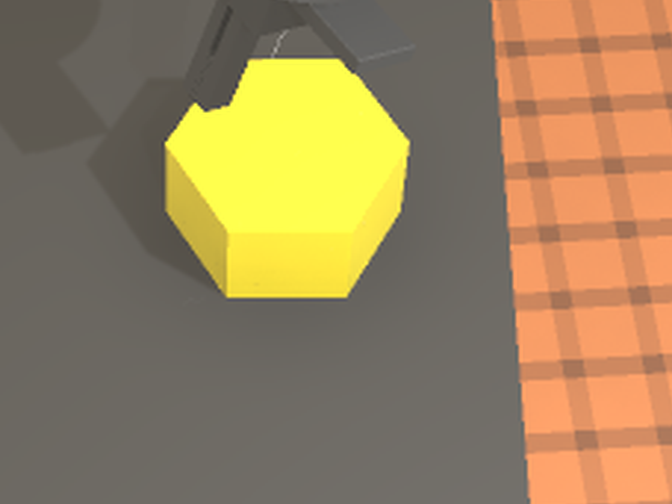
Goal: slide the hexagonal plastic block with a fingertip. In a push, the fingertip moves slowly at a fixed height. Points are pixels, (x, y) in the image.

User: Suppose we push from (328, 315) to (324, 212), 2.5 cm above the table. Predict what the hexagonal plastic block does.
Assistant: It slides, and turns counterclockwise by about 20° (seen from above).
